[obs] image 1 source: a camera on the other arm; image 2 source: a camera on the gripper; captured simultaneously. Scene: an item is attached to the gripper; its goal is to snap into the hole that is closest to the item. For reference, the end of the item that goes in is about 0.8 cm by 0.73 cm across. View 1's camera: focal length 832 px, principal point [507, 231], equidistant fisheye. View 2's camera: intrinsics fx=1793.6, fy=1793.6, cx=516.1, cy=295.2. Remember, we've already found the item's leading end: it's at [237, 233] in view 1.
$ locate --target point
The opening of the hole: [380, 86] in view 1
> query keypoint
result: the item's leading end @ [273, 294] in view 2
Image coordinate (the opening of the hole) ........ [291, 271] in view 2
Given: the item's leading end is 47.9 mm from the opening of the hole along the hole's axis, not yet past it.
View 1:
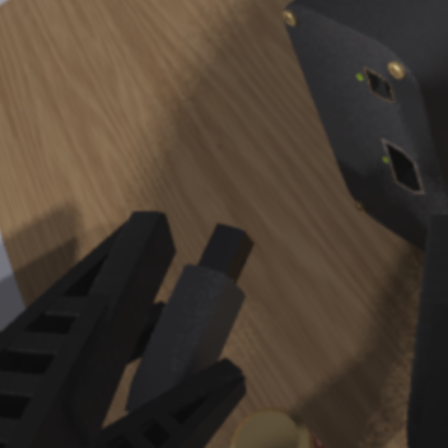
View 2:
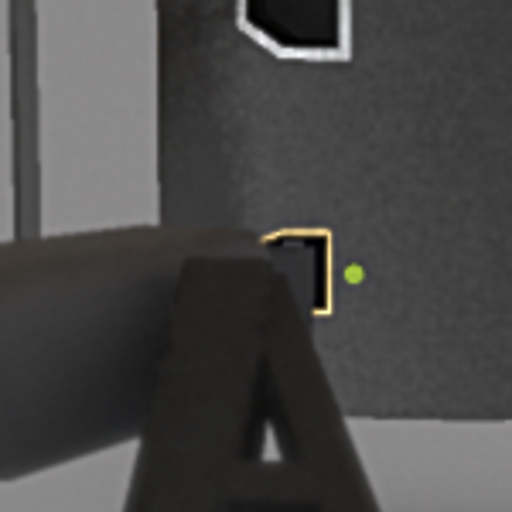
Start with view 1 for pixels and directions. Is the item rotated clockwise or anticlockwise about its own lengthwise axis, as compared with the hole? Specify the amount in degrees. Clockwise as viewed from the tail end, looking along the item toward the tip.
1 degree anticlockwise
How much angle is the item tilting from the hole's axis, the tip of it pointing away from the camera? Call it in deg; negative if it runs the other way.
10
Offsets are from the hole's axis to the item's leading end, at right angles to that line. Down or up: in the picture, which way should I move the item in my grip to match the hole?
up
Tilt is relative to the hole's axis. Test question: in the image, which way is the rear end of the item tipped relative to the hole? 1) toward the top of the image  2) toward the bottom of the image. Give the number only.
2
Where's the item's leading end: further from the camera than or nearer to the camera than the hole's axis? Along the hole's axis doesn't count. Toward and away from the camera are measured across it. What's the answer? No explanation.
further
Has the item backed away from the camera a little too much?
Yes
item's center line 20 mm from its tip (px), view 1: [201, 310]
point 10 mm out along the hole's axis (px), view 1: [351, 112]
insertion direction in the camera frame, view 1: [0.60, -0.69, 0.40]
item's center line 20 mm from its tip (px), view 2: [138, 324]
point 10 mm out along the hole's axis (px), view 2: [280, 290]
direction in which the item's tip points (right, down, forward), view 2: [0.34, -0.10, 0.94]
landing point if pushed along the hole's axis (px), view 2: [328, 205]
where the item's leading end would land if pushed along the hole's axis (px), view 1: [374, 100]
